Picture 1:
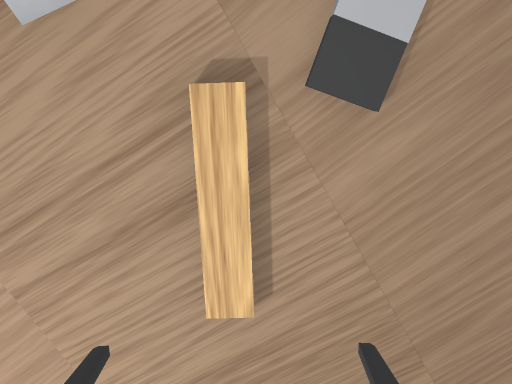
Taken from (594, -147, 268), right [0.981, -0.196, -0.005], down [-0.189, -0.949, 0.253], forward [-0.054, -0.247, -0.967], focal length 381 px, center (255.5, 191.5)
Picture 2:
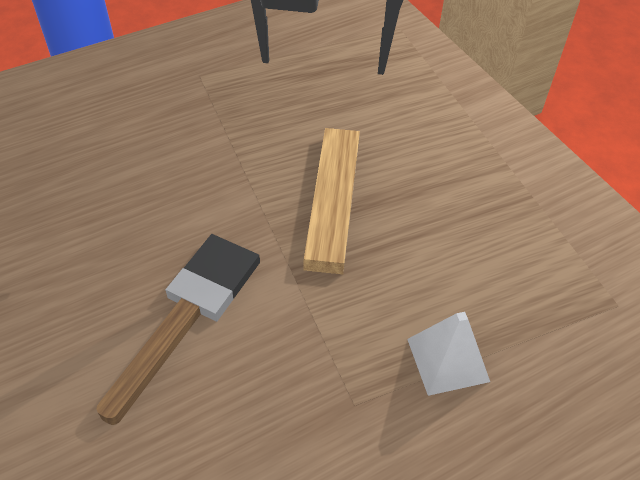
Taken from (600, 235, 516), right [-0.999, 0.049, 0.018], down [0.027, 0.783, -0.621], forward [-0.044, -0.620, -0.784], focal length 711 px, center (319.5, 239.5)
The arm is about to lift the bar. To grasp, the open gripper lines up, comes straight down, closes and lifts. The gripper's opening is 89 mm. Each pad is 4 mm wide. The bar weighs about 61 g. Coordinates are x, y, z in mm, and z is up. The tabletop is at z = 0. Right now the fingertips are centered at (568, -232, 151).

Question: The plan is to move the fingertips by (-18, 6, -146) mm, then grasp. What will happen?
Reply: It's held firmly, and lifts cleanly.

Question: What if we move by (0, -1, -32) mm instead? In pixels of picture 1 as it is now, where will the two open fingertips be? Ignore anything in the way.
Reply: (137, 304) and (339, 301)
